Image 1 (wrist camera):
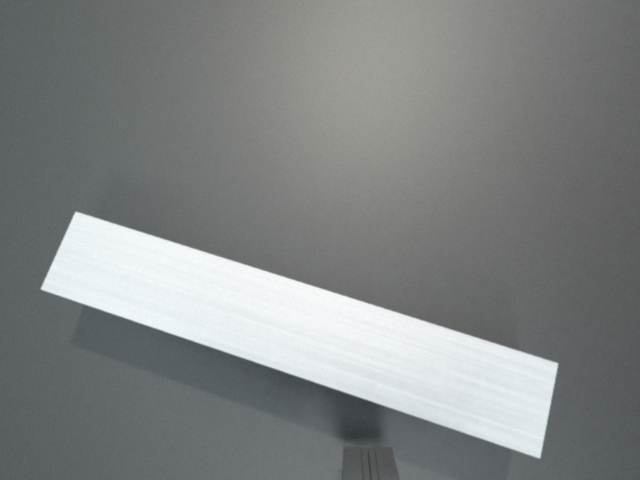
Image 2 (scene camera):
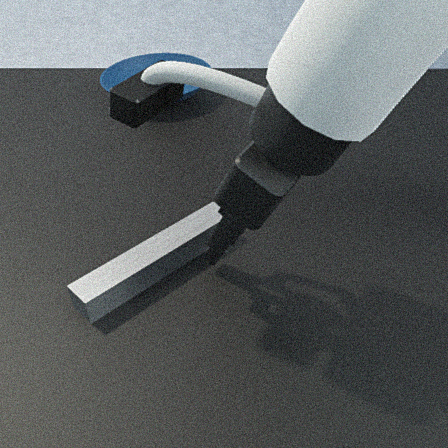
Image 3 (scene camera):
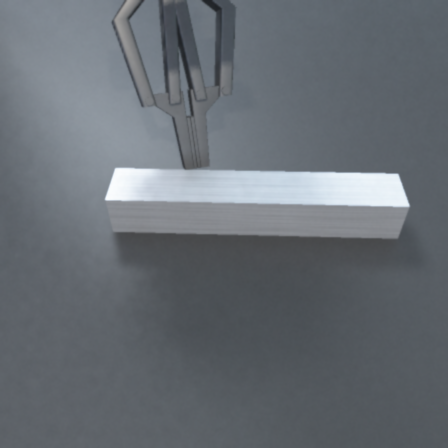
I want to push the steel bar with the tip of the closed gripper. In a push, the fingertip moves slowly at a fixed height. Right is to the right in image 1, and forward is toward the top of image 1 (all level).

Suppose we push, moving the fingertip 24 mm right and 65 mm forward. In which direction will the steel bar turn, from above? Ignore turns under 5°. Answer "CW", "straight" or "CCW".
CCW

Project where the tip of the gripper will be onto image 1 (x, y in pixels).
(430, 258)
